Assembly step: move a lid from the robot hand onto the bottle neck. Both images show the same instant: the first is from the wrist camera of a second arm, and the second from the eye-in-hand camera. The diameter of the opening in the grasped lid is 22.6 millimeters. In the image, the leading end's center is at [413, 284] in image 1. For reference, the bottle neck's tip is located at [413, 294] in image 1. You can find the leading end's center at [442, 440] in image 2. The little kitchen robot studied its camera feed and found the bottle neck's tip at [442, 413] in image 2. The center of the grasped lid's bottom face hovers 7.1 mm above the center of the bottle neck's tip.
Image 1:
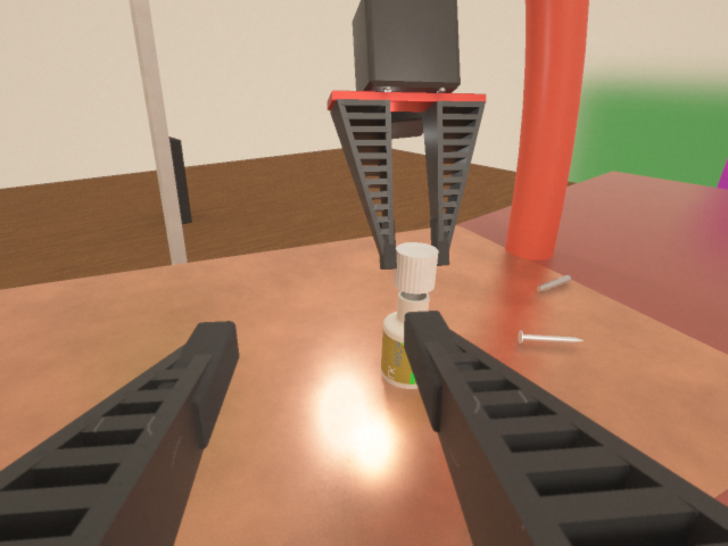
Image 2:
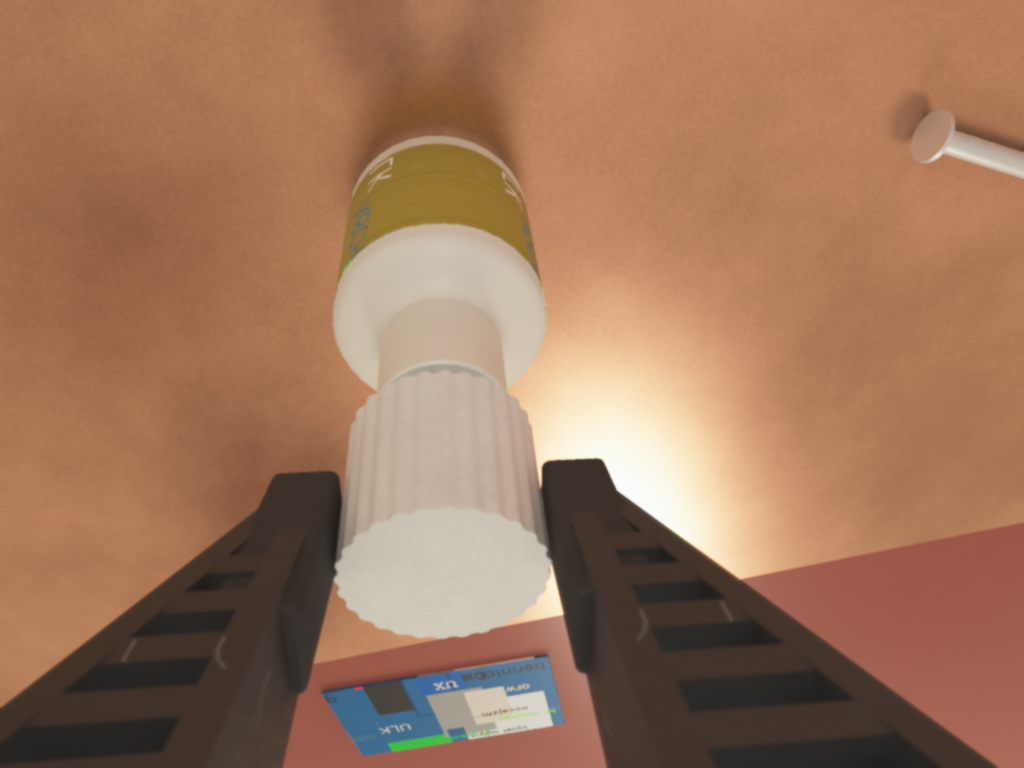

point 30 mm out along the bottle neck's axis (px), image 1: [417, 253]
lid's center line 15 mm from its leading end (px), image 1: [415, 263]
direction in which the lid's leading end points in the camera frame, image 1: [-0.03, 0.91, 0.42]
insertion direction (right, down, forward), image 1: [-0.03, 0.91, 0.42]
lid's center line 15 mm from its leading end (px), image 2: [443, 518]
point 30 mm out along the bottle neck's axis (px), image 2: [445, 571]
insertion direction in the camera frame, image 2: [-0.08, -0.65, 0.76]
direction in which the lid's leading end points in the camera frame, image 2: [-0.08, -0.65, 0.76]
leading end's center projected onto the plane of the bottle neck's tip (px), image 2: [441, 409]
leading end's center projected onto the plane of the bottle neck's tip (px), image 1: [413, 294]
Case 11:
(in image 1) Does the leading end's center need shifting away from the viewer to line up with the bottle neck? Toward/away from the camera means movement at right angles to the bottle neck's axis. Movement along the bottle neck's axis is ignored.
no
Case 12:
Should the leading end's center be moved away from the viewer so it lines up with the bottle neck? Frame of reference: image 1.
no
